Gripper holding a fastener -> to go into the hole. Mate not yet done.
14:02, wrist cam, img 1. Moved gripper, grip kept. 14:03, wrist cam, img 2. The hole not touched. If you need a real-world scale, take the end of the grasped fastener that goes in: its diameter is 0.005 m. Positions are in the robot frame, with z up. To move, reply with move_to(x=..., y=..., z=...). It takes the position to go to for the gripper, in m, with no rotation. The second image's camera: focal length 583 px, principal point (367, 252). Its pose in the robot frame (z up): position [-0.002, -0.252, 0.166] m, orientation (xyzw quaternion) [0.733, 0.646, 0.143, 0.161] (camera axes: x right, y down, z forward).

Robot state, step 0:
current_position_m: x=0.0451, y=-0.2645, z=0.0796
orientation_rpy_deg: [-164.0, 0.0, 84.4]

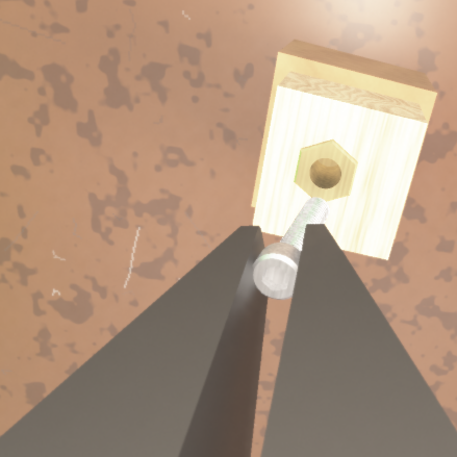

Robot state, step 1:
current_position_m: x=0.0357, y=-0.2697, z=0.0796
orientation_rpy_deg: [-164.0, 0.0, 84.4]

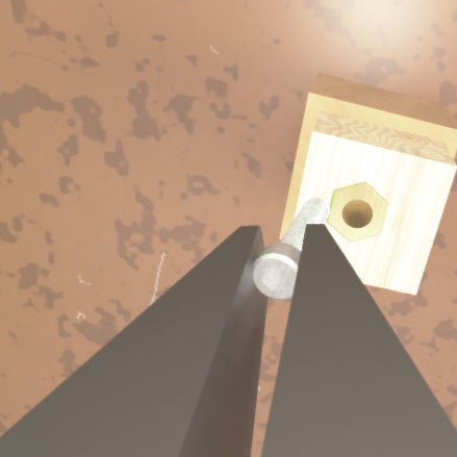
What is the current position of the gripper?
x=0.0357, y=-0.2697, z=0.0796
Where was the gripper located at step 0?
x=0.0451, y=-0.2645, z=0.0796
